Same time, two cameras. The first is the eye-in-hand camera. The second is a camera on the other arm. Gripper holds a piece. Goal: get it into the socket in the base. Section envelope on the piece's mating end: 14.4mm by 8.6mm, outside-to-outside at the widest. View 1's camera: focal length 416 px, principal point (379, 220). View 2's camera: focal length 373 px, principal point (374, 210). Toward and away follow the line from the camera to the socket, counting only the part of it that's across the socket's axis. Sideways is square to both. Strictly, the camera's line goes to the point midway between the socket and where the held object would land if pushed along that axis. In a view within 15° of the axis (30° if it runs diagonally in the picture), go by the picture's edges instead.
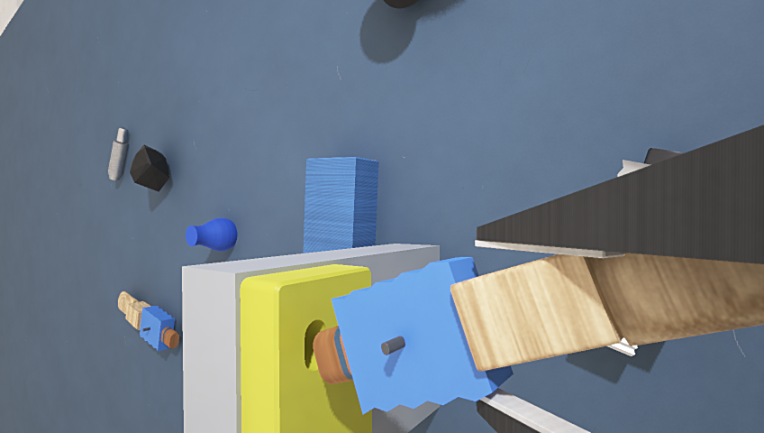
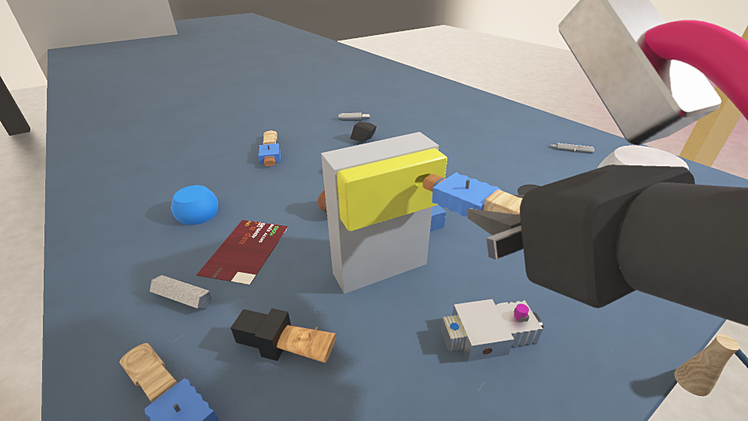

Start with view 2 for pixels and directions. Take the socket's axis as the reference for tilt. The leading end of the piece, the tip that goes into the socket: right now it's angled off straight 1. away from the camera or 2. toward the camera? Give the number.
2
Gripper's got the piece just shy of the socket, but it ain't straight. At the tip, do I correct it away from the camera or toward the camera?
Away
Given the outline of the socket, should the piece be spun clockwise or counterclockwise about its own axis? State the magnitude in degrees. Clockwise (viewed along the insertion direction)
0°
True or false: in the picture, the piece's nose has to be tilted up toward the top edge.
True
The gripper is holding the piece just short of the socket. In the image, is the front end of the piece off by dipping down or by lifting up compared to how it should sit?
down
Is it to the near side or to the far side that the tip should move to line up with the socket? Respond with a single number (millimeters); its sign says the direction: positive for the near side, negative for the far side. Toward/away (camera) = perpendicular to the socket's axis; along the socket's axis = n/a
-3
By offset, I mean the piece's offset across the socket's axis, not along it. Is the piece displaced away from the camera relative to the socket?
No
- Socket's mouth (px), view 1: (315, 345)
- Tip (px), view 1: (327, 357)
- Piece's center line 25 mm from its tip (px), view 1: (396, 340)
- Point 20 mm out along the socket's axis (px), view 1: (370, 358)
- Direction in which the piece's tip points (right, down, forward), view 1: [-0.74, 0.35, 0.58]
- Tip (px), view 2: (428, 180)
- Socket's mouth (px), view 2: (423, 179)
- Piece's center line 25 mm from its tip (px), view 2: (458, 192)
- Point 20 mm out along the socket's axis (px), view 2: (438, 193)
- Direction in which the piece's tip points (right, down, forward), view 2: [-0.73, -0.37, 0.58]
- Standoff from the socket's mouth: 8 mm
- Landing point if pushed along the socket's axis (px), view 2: (422, 175)
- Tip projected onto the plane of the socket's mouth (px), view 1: (307, 351)
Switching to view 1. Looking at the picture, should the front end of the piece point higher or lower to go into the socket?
higher
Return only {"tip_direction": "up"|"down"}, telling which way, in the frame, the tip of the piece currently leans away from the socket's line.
{"tip_direction": "down"}
